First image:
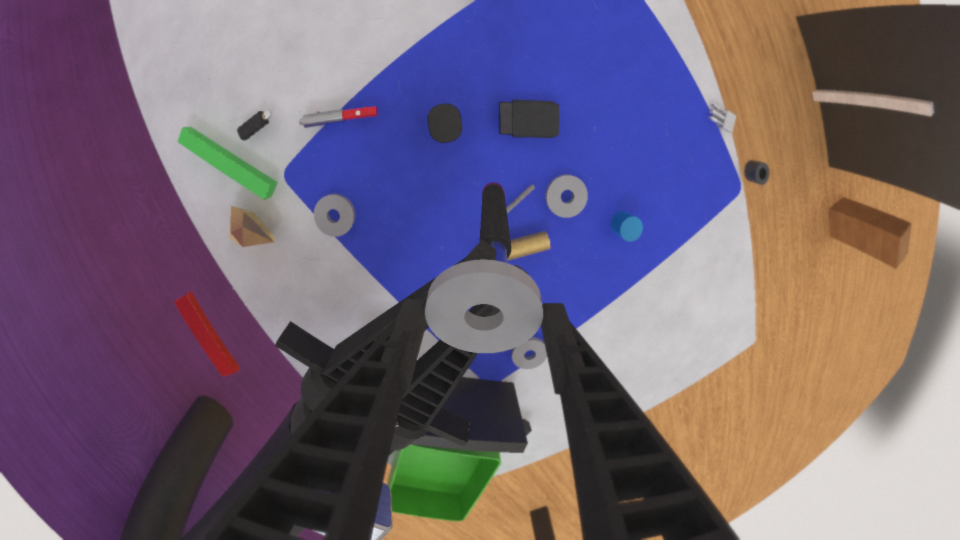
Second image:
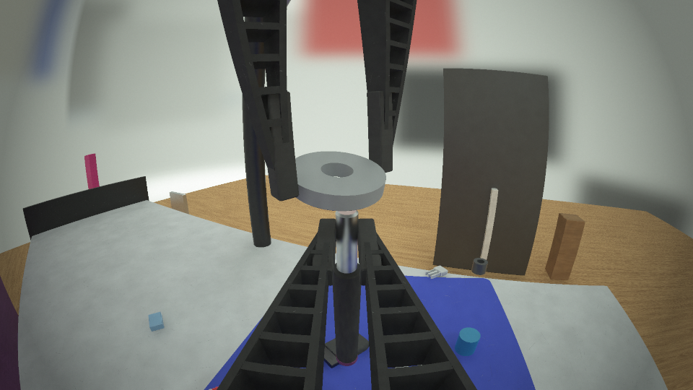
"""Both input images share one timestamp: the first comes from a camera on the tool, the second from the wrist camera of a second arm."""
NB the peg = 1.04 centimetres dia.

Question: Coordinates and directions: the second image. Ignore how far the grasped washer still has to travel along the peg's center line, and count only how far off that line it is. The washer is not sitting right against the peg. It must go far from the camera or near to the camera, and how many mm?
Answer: Far from the camera, by 1 mm.

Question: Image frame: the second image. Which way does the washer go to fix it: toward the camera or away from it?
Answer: Away from the camera, 1 mm.

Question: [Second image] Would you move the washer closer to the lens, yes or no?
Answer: No

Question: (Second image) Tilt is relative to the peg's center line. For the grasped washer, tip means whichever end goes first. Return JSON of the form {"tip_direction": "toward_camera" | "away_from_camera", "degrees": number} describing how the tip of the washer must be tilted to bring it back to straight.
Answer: {"tip_direction": "toward_camera", "degrees": 8}

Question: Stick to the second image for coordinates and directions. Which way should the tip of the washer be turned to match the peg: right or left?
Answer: Right

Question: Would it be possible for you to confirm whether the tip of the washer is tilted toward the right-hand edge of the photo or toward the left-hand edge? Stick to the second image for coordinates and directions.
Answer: It is tilted toward the left-hand edge.

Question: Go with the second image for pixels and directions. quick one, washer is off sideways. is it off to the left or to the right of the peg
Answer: to the left

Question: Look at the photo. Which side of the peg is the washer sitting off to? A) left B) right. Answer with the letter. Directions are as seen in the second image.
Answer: A

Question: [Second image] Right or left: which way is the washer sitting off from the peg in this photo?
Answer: left
